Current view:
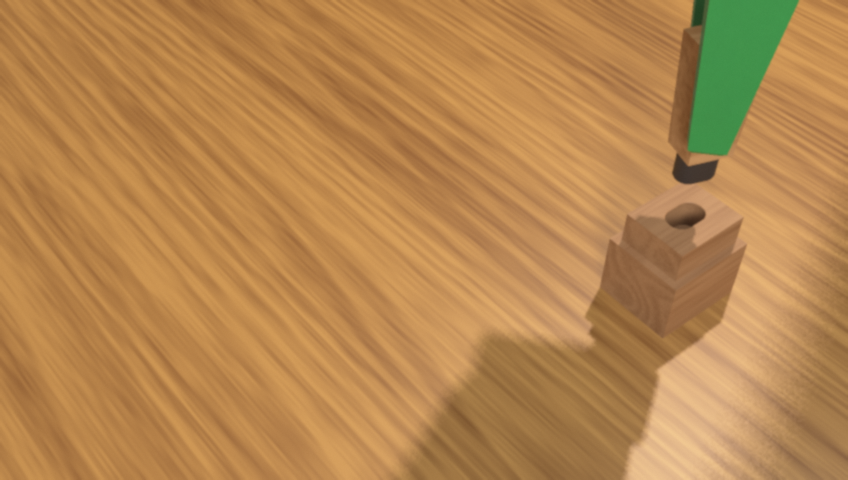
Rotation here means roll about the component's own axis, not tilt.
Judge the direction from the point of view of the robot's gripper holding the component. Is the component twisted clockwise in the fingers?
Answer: no
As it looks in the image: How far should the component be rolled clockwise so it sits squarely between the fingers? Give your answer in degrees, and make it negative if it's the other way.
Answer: 29
